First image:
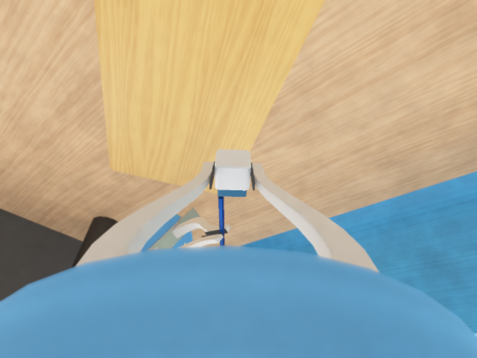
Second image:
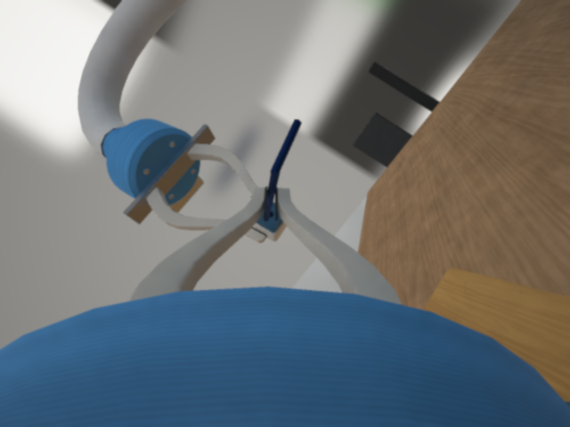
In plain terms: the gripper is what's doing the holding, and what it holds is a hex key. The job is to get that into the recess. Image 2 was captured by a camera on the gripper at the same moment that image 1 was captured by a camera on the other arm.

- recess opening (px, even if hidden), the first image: [232, 187]
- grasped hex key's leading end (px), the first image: [221, 196]
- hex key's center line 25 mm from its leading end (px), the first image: [221, 217]
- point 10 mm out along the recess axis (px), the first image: [231, 198]
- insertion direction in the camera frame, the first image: [0.04, -0.80, -0.60]
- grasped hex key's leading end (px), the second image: [265, 219]
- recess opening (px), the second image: [270, 214]
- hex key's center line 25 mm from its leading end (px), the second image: [268, 207]
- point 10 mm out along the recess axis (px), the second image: [269, 208]
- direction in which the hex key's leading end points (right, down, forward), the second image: [-0.12, 0.30, 0.95]
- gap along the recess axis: 10.2 mm
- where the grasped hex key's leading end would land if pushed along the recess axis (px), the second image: [266, 224]
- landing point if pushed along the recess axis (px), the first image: [220, 185]
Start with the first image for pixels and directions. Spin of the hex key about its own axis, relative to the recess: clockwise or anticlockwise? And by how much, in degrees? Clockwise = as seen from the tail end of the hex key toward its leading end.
Hard to tell from this view: probably between 4 degrees clockwise and 37 degrees anticlockwise. I'd look again from closer, or from another side.
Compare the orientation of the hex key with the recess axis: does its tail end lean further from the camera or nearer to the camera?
further
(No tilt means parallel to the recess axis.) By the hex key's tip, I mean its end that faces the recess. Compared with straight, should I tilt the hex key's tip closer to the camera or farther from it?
Farther from the camera.
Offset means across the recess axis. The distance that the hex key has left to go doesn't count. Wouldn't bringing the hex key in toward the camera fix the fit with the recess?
Yes
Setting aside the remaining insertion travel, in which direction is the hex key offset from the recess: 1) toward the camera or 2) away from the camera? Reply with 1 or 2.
2
